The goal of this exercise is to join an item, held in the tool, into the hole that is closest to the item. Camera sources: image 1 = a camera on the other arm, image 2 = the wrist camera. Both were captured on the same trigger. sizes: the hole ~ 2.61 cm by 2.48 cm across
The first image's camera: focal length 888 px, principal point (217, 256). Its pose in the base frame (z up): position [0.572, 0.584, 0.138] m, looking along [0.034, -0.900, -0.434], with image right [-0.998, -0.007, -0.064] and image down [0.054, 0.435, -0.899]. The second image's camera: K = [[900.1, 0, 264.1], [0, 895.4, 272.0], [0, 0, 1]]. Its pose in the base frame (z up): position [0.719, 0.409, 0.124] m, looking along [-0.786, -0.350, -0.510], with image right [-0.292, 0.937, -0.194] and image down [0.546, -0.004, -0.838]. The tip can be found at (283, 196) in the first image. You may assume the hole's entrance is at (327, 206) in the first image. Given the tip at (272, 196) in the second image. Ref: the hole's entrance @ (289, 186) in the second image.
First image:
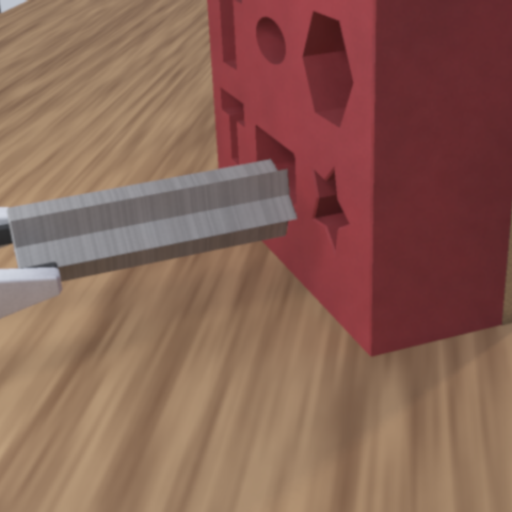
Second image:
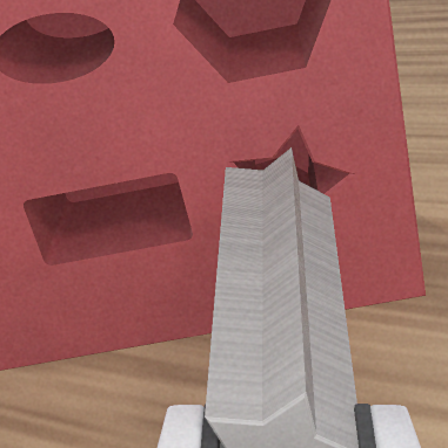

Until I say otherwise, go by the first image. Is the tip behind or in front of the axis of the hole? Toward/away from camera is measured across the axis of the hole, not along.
Behind
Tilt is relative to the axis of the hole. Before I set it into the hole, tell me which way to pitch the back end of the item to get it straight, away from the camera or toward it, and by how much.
Toward the camera by 2°
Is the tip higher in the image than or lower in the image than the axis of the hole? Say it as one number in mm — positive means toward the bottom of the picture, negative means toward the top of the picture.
-5
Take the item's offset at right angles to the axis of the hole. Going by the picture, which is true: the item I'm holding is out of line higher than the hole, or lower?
higher
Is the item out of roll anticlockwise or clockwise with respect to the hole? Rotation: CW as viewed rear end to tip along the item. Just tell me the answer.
Clockwise
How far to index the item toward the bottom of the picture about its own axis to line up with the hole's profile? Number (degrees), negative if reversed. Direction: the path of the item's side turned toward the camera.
-11
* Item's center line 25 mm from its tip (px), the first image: (200, 212)
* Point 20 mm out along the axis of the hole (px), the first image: (264, 219)
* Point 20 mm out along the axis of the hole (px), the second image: (294, 228)
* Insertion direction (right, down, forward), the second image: [-0.02, -0.52, 0.86]
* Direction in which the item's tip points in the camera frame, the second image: [0.00, -0.54, 0.84]
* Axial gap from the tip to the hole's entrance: 13 mm
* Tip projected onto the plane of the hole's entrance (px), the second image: (270, 171)
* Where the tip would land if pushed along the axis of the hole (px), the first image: (322, 188)
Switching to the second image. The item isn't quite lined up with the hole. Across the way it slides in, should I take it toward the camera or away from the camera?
away
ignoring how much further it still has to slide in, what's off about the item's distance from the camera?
it's too close
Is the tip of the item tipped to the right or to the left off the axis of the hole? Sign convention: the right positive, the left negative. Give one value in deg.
+2
